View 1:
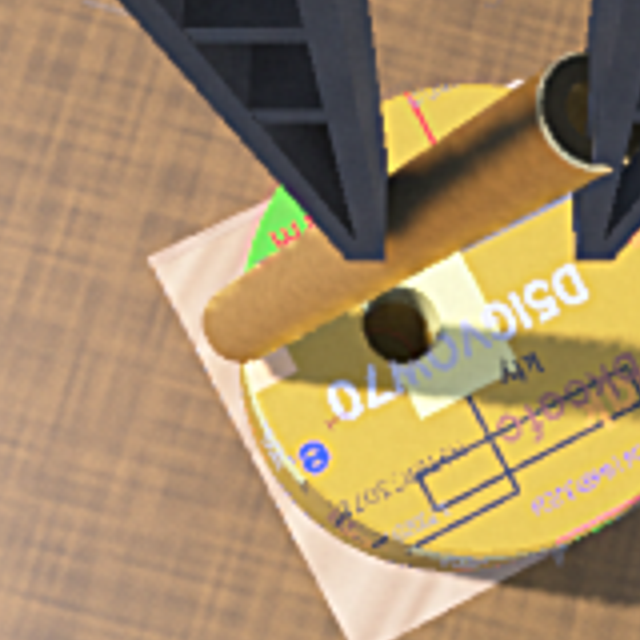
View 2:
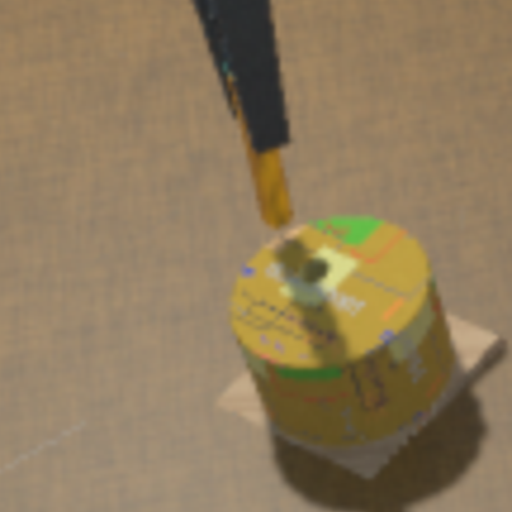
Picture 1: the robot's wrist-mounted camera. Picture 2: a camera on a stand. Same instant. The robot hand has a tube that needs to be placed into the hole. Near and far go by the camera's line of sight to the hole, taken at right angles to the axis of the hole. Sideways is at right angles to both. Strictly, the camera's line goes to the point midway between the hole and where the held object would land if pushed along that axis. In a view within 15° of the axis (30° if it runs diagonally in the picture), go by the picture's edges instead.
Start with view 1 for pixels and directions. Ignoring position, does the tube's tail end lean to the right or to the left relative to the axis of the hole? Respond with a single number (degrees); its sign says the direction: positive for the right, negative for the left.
+17.2
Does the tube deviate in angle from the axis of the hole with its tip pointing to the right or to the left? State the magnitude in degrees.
Left, 17.2 deg
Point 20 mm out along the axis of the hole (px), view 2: (292, 210)
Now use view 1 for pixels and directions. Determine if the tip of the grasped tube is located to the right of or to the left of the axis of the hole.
Left
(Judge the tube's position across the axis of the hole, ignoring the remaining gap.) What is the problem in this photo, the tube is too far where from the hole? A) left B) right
A
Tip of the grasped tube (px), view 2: (277, 214)
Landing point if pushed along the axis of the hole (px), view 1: (240, 335)
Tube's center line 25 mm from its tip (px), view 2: (265, 161)
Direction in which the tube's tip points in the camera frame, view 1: [-0.42, 0.17, 0.89]
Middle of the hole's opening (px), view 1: (401, 323)
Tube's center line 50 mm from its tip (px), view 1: (474, 182)
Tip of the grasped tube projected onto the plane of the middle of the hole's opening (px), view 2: (283, 232)
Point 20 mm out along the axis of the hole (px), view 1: (423, 280)
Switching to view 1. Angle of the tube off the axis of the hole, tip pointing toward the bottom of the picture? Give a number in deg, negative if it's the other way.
+1.1
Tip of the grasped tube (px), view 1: (240, 324)
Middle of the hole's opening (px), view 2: (313, 270)
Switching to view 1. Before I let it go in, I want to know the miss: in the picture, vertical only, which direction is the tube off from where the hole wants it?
Down
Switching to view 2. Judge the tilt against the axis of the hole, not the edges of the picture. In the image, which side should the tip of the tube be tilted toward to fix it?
Right
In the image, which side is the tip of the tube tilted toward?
Left
